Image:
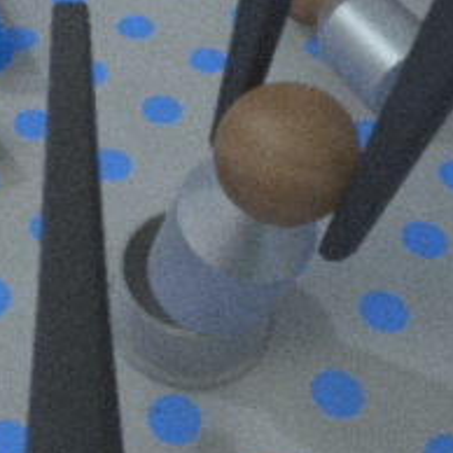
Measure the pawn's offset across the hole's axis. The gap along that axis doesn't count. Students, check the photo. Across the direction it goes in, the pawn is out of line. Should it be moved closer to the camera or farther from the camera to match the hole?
Farther
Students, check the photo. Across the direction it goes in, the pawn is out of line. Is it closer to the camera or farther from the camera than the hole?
Closer
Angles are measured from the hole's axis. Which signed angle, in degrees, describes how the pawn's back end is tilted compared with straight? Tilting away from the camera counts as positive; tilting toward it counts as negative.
-7.3°
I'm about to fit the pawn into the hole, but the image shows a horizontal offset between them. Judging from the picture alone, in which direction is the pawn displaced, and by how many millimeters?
Right, 3.1 mm.
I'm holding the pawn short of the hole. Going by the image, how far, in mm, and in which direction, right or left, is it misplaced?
3.1 mm, right
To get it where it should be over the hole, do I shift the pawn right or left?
left
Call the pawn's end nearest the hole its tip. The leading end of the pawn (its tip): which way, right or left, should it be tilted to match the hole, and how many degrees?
Right, 10.1°
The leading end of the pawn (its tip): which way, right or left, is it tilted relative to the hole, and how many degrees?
Left, 10.1°
